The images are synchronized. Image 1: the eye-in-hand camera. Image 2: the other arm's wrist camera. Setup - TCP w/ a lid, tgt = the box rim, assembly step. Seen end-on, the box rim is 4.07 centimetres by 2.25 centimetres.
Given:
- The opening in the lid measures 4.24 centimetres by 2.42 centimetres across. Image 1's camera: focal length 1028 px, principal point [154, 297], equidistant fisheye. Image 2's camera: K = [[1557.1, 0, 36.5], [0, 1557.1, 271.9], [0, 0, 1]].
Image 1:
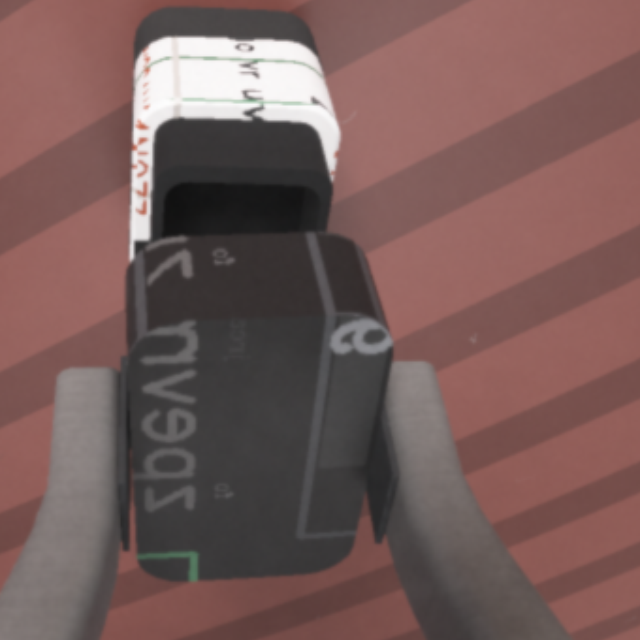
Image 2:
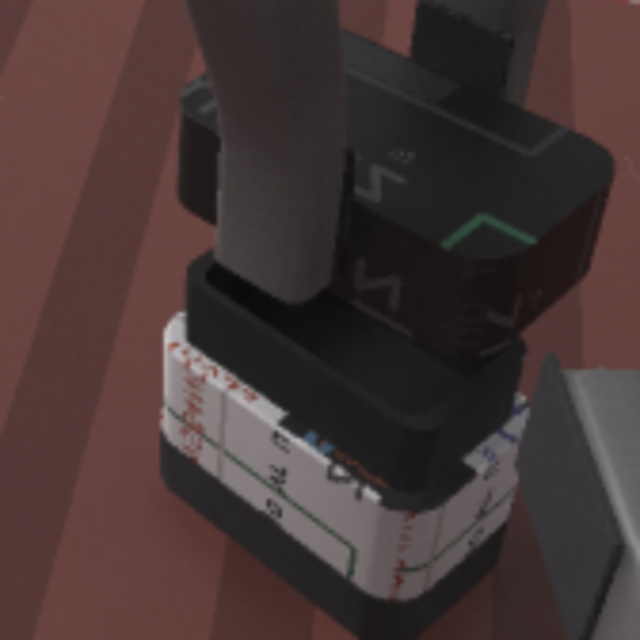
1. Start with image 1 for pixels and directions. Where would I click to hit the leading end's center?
[241, 380]
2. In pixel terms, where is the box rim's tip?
[233, 293]
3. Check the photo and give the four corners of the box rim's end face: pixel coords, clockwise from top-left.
[154, 164], [336, 170], [296, 397], [145, 395]
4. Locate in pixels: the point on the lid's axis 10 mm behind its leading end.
[250, 440]
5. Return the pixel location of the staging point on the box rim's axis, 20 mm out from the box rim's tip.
[243, 402]
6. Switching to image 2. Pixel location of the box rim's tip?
[351, 307]
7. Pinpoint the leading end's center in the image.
[375, 225]
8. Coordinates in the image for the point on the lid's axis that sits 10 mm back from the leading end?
[386, 157]
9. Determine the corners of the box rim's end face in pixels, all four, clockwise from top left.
[175, 271], [289, 196], [538, 346], [423, 439]
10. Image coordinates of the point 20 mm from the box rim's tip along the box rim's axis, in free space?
[367, 185]
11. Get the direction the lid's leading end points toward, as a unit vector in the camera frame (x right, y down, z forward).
[0.02, 0.77, 0.64]
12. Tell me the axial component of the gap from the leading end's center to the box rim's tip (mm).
14.6
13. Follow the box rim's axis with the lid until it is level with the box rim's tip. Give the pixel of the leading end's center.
[363, 313]
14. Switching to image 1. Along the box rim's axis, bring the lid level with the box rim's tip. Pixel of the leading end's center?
[234, 302]
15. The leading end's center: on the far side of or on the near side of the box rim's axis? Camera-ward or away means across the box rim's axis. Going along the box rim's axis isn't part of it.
far side
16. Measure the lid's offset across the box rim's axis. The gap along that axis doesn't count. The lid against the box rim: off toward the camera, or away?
away
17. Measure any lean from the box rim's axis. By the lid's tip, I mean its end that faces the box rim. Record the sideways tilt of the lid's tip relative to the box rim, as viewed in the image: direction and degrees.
Left, 2°
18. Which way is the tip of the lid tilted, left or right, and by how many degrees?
Left, 2 degrees
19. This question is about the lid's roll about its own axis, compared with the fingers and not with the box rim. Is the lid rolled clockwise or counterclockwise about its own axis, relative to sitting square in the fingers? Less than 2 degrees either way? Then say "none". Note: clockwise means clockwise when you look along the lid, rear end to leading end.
none
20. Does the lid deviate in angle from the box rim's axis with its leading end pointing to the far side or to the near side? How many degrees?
1 degree to the far side
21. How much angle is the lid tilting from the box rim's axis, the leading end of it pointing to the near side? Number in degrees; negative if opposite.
-1
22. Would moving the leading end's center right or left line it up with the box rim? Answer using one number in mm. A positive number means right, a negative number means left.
0.0
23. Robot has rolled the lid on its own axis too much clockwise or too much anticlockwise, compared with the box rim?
anticlockwise
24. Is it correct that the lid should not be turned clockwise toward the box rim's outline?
No
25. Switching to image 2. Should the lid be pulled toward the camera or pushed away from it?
pushed
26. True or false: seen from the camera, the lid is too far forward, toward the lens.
True
